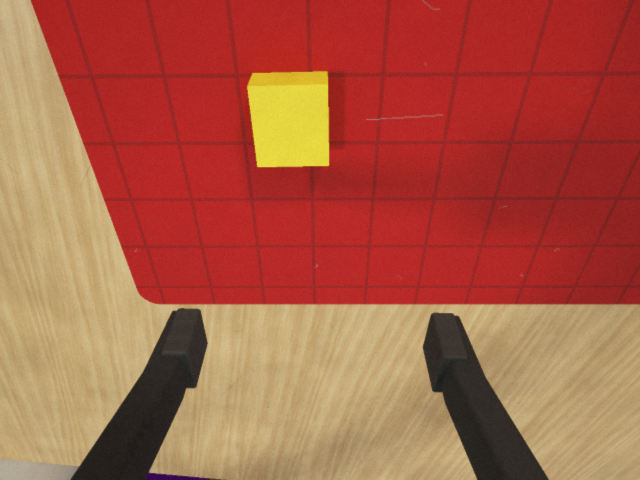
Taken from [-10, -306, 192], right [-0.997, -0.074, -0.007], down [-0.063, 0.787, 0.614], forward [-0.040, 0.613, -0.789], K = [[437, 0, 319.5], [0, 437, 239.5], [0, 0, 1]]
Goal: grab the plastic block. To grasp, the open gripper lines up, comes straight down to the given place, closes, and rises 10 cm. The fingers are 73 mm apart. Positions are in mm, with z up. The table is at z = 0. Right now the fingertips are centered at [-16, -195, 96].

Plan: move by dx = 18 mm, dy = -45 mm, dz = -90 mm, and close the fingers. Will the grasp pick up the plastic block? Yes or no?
Yes

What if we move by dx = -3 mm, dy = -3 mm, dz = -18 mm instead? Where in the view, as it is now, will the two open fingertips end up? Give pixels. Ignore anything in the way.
[223, 282] and [428, 286]

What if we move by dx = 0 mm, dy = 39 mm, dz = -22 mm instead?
[224, 347] and [396, 350]
